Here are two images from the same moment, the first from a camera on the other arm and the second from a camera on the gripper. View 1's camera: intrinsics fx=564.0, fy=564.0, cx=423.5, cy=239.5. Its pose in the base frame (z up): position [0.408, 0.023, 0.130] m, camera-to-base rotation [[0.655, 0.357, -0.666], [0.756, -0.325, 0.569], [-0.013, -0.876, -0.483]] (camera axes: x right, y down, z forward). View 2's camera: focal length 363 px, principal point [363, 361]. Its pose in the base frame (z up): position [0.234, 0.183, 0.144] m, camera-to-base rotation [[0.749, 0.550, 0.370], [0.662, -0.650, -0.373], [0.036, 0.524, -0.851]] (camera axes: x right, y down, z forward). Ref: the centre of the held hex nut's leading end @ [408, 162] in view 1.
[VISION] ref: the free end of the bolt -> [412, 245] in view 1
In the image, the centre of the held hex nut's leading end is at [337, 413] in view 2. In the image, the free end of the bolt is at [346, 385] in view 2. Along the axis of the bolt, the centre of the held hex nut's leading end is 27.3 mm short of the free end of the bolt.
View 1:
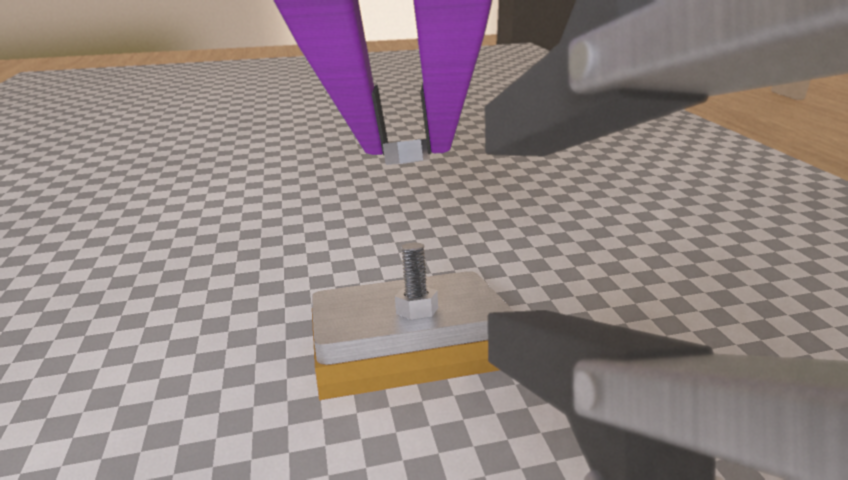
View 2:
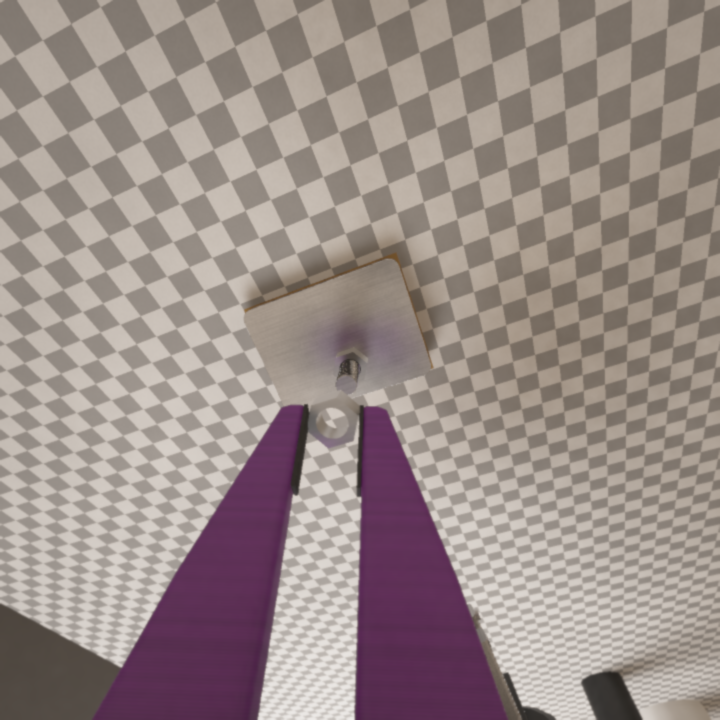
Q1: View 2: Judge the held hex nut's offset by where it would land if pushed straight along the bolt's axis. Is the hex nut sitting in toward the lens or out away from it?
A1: in
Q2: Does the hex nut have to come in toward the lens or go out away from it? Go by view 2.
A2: out
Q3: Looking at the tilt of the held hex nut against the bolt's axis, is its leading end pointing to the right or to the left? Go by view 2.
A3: right
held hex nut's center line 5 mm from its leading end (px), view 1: [406, 146]
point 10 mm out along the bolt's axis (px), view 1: [410, 216]
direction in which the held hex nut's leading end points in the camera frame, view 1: [0.12, 0.98, 0.17]
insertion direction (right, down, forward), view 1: [0.06, 0.96, 0.27]
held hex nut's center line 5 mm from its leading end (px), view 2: [333, 420]
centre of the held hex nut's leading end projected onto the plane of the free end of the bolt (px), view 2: [346, 378]
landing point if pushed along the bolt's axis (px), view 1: [413, 243]
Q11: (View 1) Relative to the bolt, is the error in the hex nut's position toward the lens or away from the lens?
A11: Away from the lens
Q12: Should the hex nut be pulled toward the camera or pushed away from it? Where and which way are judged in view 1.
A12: pulled
